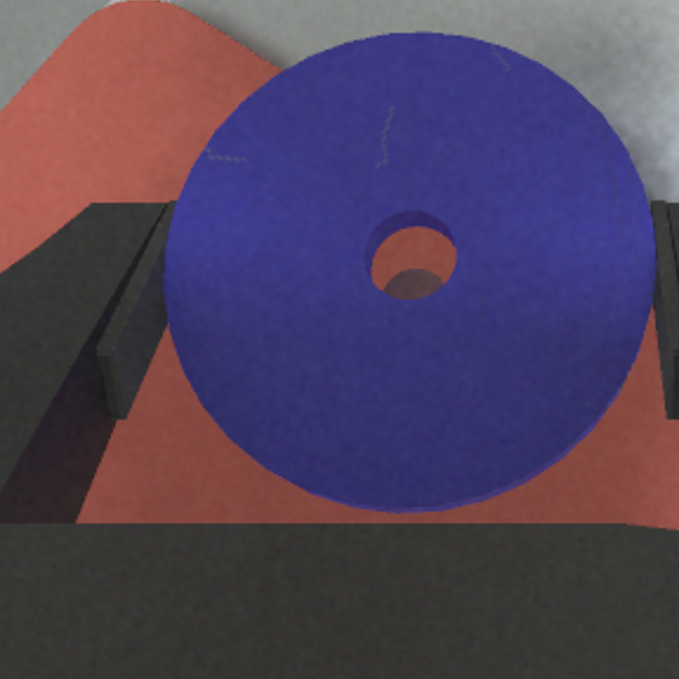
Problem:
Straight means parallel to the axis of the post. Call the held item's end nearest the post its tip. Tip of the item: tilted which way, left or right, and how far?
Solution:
6° to the right
